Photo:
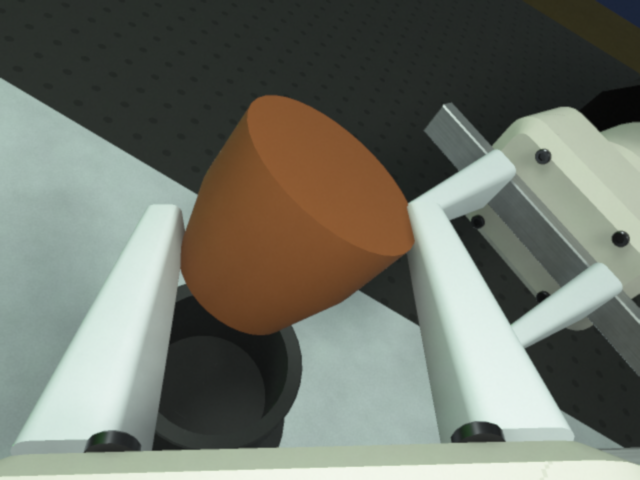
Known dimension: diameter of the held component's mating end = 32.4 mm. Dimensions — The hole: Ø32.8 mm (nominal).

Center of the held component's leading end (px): (238, 278)
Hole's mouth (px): (216, 359)
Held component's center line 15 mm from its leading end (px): (285, 227)
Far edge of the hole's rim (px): (237, 296)
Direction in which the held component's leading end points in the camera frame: [-0.61, 0.62, 0.49]
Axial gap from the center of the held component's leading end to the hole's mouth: 31.6 mm
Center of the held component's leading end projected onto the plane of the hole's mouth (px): (218, 338)

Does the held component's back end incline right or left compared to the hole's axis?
Right

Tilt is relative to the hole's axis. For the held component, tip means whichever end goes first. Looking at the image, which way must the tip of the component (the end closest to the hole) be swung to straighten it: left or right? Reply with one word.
right

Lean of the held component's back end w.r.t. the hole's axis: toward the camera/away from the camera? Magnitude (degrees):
24° away

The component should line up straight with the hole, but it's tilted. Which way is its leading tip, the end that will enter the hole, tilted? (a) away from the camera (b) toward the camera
b

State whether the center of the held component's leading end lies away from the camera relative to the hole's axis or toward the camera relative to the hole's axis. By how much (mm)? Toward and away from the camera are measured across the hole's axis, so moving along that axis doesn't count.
5.0 mm away
